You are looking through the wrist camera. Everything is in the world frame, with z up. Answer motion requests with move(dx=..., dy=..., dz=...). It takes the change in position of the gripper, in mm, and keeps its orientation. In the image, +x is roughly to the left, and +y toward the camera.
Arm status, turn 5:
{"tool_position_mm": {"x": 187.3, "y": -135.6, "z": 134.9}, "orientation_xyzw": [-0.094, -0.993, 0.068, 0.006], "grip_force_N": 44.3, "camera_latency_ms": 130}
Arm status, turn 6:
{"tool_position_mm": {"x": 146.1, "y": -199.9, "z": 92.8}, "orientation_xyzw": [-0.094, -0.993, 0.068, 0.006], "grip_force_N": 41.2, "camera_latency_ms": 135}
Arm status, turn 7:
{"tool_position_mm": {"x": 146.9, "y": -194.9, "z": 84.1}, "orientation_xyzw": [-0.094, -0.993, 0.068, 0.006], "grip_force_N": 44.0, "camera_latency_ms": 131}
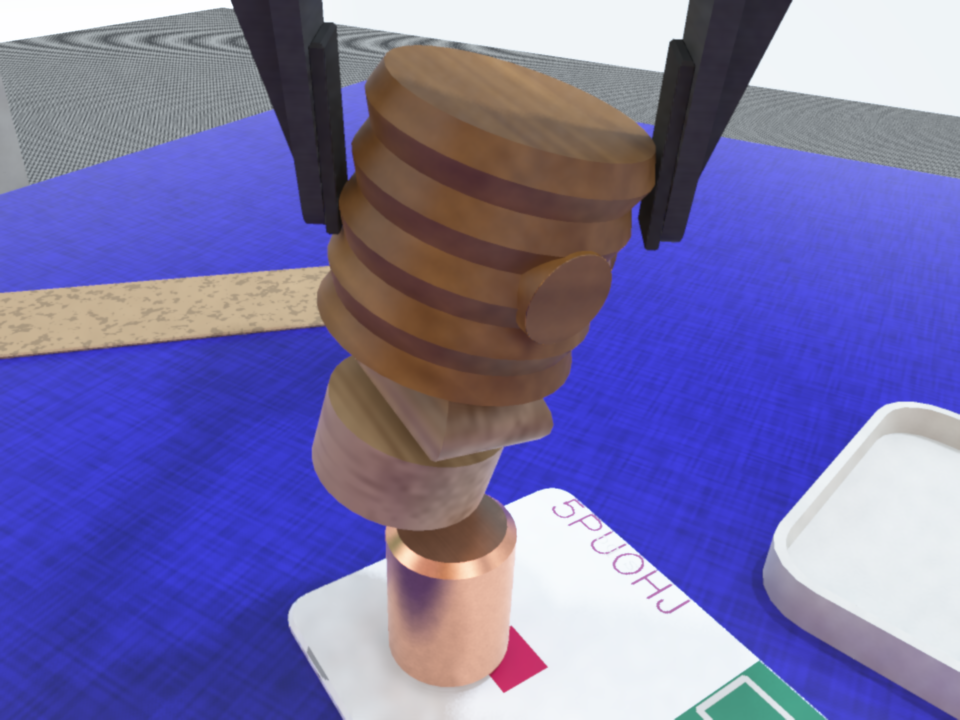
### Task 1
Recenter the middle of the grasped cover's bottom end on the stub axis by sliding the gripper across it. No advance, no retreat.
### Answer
move(dx=-8.7, dy=6.7, dz=0.0)
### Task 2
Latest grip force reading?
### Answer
44.0 N
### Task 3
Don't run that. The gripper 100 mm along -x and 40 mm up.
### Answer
move(dx=-100.0, dy=0.0, dz=40.0)
